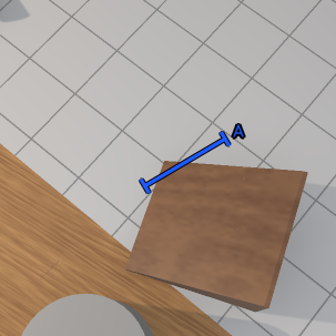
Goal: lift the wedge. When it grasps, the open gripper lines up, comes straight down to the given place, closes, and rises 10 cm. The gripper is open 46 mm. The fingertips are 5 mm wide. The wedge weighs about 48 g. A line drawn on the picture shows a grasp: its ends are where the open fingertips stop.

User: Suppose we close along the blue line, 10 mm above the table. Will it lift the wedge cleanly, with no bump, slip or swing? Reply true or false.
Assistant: false
